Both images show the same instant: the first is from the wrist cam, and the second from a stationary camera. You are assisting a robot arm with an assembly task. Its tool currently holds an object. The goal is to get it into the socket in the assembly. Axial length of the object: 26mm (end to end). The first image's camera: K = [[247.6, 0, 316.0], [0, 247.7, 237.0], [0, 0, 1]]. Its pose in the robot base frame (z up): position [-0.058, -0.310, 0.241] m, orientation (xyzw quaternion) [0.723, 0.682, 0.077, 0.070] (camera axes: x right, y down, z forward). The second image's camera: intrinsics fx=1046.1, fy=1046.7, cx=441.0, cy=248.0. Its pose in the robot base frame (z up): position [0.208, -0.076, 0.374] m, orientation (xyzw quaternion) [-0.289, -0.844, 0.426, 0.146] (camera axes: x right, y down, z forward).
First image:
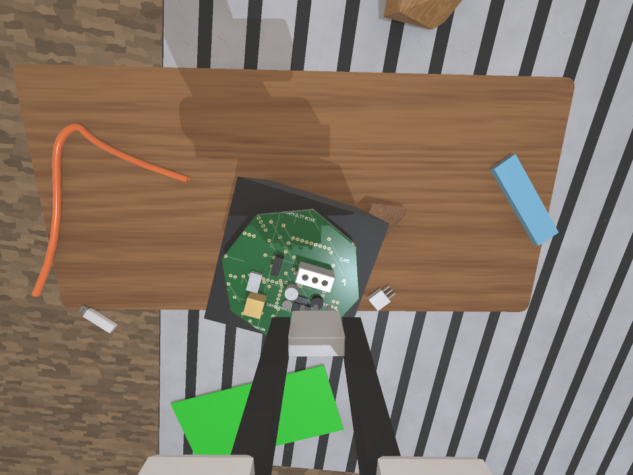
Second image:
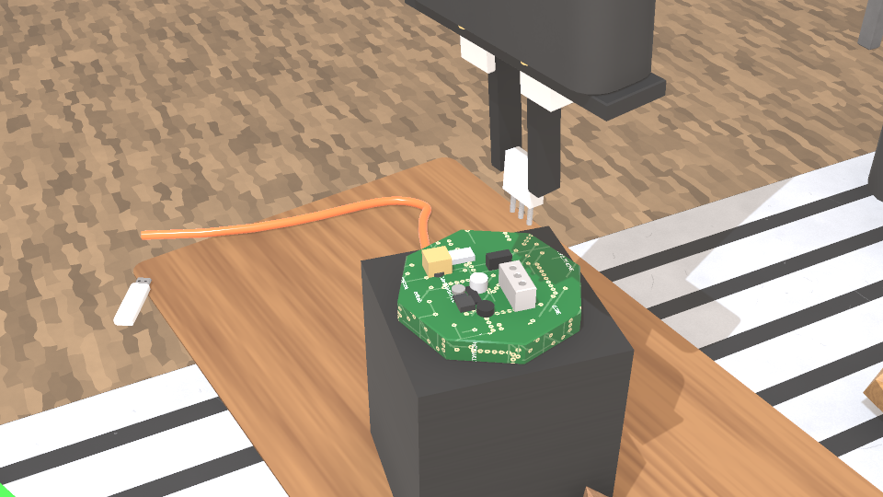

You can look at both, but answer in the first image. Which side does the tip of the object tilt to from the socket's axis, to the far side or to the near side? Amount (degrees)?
Far side, 2 deg
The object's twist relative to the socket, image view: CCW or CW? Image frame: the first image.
CCW
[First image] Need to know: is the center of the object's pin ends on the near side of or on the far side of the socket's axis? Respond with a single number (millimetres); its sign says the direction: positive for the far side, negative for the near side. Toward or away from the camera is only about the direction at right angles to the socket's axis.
0
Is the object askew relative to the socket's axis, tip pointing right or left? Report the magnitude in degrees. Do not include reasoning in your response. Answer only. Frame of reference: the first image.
0 deg
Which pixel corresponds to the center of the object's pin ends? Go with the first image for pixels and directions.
(315, 306)
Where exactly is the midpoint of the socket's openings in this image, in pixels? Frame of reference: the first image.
(314, 280)
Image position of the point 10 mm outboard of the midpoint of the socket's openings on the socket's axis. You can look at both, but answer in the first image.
(315, 288)
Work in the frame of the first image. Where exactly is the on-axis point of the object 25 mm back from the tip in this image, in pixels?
(316, 345)
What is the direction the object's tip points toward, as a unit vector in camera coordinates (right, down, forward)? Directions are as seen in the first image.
[-0.01, -0.17, 0.99]
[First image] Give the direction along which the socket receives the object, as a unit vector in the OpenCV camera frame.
[-0.02, -0.21, 0.98]
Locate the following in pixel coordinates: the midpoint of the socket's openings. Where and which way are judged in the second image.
(517, 275)
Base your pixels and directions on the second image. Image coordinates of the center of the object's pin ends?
(520, 217)
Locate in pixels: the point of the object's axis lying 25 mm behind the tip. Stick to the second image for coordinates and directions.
(525, 159)
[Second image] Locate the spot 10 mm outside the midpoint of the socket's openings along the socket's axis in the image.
(518, 254)
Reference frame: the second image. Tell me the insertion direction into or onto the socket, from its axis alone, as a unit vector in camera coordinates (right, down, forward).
[0.00, 0.80, 0.59]
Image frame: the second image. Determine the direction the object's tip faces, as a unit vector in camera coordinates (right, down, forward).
[-0.03, 0.82, 0.58]
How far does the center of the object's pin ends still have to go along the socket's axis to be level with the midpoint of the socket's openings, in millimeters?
27 mm
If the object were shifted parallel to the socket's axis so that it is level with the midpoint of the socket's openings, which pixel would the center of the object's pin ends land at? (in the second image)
(517, 275)
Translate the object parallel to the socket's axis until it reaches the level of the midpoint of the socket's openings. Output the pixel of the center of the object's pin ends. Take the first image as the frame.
(314, 280)
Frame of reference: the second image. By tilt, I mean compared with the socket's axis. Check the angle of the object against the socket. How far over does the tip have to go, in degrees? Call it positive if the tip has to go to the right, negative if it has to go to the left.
+2°
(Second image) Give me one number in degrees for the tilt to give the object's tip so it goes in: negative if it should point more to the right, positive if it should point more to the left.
-2°
